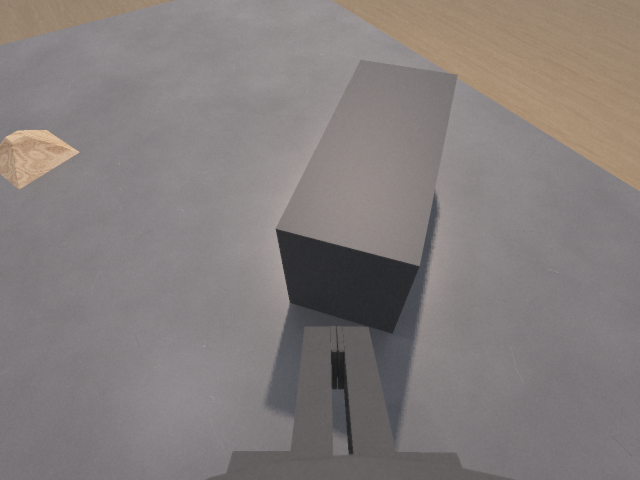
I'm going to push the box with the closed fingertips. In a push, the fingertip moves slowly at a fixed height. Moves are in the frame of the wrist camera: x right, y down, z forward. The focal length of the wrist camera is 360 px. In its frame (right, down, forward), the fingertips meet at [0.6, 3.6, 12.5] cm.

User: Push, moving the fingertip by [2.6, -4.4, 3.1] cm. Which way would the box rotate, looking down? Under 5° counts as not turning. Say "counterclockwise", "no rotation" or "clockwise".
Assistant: counterclockwise

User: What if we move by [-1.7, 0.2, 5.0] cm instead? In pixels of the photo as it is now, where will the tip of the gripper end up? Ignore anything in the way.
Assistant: [296, 318]

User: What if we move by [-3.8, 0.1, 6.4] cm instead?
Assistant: [259, 310]

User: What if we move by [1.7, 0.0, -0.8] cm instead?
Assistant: [390, 351]

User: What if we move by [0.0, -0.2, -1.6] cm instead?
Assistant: [338, 353]

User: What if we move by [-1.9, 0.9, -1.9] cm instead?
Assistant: [275, 393]
